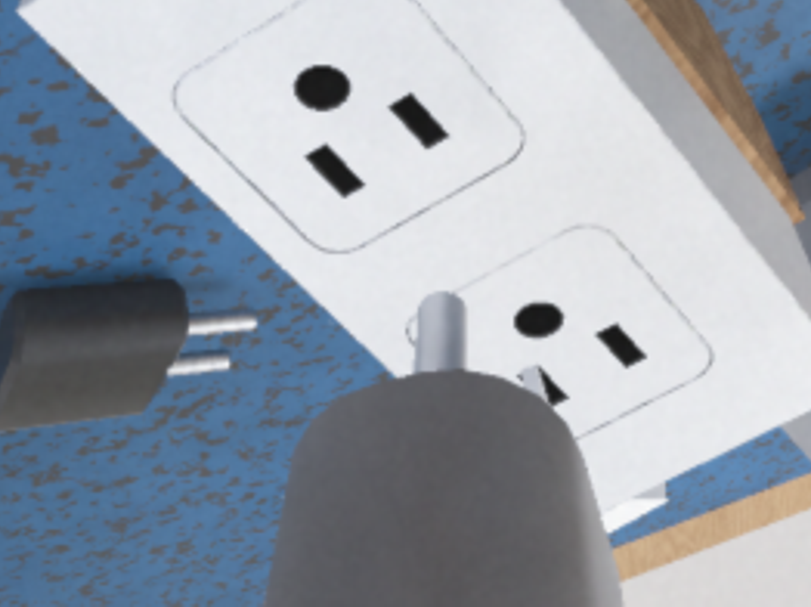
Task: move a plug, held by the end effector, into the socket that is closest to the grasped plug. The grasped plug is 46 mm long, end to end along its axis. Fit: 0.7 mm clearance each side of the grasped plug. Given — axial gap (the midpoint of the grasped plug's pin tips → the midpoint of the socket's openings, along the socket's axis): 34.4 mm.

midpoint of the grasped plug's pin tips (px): (459, 361)
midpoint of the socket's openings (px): (351, 119)
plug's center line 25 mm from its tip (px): (455, 587)
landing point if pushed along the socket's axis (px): (442, 126)
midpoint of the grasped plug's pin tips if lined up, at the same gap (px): (344, 355)

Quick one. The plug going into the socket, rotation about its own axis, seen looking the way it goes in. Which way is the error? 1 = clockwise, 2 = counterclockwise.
1

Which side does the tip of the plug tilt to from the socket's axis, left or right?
right

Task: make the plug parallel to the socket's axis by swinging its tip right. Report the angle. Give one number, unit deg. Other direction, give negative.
-4

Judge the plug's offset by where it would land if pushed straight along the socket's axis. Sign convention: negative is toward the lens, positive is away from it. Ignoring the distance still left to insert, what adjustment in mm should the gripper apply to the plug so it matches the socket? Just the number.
-1.5

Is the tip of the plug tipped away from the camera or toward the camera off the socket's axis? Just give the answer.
away

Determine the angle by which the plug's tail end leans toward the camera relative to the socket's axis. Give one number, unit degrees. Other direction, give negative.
11
